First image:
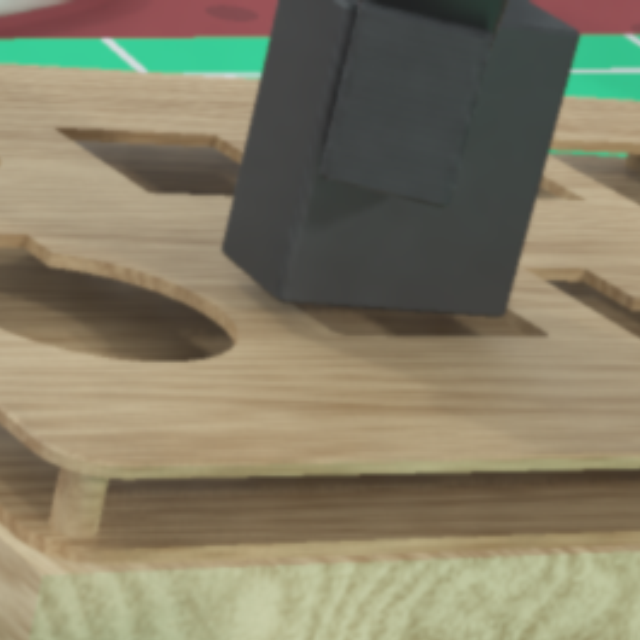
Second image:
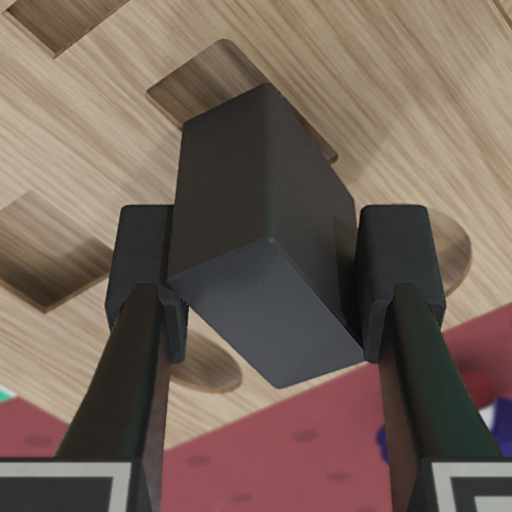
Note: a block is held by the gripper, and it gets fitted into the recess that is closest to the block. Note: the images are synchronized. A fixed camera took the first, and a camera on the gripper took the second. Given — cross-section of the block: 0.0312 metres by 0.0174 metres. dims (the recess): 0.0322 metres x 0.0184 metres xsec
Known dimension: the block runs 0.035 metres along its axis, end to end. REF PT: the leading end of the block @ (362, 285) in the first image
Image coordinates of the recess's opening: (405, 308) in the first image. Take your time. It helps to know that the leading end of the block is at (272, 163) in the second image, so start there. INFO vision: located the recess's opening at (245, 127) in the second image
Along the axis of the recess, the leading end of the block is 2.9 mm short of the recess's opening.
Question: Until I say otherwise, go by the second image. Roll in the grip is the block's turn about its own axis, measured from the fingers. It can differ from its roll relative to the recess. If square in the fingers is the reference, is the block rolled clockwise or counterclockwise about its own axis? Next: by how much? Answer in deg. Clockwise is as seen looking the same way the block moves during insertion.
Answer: 31° counterclockwise
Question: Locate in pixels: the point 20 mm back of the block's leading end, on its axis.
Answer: (273, 247)
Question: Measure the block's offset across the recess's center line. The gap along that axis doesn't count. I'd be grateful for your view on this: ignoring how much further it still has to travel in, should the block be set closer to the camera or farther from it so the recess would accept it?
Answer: closer
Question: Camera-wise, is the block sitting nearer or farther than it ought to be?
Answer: farther
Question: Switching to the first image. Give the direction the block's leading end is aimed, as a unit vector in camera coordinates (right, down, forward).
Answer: [-0.20, 0.89, 0.41]
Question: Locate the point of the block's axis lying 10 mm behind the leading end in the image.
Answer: (382, 205)
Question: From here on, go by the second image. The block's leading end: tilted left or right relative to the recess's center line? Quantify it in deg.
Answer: 0°
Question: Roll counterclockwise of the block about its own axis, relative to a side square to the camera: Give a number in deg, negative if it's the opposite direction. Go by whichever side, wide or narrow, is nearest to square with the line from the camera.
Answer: 30
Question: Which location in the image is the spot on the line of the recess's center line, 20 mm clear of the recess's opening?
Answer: (243, 209)
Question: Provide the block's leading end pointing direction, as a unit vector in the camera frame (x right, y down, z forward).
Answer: [0.00, -0.71, 0.70]
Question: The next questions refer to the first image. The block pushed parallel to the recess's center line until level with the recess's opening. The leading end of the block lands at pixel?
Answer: (356, 308)
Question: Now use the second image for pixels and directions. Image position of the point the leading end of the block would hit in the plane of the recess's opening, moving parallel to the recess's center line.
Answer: (271, 152)
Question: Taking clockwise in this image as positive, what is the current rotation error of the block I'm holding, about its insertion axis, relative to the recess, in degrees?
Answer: +7°
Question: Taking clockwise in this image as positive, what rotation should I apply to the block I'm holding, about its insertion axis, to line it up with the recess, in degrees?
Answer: -7°
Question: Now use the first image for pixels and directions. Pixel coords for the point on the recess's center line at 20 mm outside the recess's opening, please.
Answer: (445, 149)
